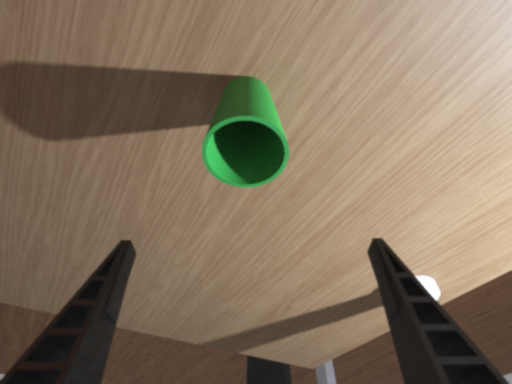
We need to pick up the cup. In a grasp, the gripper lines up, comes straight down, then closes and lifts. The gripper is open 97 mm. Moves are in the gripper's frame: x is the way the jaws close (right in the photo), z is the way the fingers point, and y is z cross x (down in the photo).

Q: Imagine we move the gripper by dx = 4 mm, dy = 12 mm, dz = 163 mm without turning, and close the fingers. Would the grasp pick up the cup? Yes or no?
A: No
